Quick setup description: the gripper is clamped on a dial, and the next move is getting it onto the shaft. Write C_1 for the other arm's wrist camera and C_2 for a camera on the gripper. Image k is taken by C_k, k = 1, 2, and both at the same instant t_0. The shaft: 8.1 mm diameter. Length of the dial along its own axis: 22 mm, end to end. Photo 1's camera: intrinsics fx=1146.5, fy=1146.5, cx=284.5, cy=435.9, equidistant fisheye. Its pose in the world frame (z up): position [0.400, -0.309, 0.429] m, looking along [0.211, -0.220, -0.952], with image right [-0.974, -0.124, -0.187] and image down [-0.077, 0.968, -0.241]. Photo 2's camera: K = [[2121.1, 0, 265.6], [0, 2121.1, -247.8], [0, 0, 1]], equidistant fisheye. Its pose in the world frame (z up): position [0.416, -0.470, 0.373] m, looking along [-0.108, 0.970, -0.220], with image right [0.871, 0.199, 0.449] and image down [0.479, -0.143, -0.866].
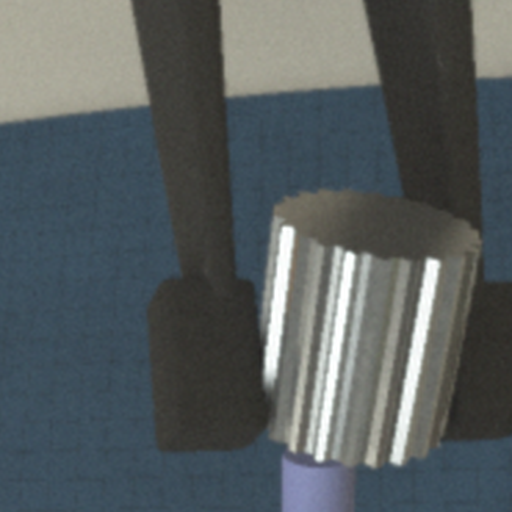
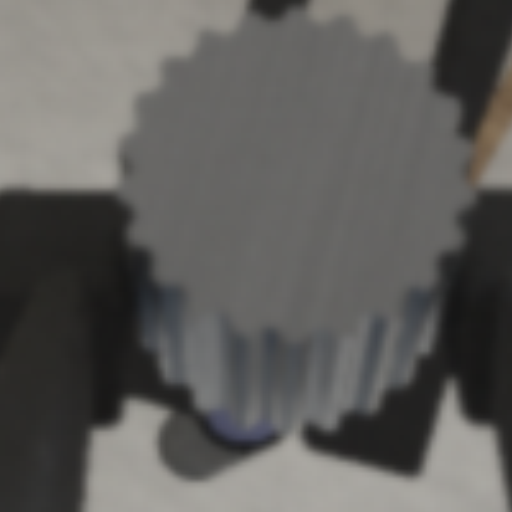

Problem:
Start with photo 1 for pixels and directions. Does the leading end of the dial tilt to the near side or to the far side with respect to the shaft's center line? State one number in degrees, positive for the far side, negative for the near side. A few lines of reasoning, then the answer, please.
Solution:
If it were straight, the dial would be seen about 71° from end-on
It's seen about 62° from end-on
Its back end leans 71 - 62 = 9° to the near side, so its leading end points to the far side
Answer: 9
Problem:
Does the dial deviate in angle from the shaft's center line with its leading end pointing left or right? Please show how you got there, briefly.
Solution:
Leading end at (347, 416)
20 mm back along its center line: (375, 241)
If it were straight, that would be at (350, 232)
The difference has a component of 24.3 px right
At about 9.86 px/mm, that's 24.3 / 9.86 = 2.5 mm
Its back end leans asin(2.5 / 20) = 7° that way, so its leading end points left
Answer: left
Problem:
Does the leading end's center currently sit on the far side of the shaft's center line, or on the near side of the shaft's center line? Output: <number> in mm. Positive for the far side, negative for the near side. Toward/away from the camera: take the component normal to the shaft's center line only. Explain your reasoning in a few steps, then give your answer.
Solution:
Leading end at (347, 416), shaft at (319, 454)
Gap along the axis ≈ 5.6 mm
Pushed straight on, it lands at (346, 464)
Its miss has a component of 9.6 px to the near side
Scale that way ≈ 3.27 px/mm
Offset = 9.6 / 3.27 = 2.9 mm
Answer: -2.9
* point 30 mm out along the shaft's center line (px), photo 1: (321, 185)
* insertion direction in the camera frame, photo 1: [0.00, 0.94, 0.34]
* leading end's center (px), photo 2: (287, 285)
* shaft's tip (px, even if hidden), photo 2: (307, 347)
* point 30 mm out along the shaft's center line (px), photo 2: (361, 299)
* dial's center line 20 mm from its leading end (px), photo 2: (295, 182)
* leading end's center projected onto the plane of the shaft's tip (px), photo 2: (280, 294)
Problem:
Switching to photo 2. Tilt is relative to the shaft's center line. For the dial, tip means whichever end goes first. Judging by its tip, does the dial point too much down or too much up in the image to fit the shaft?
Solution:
down
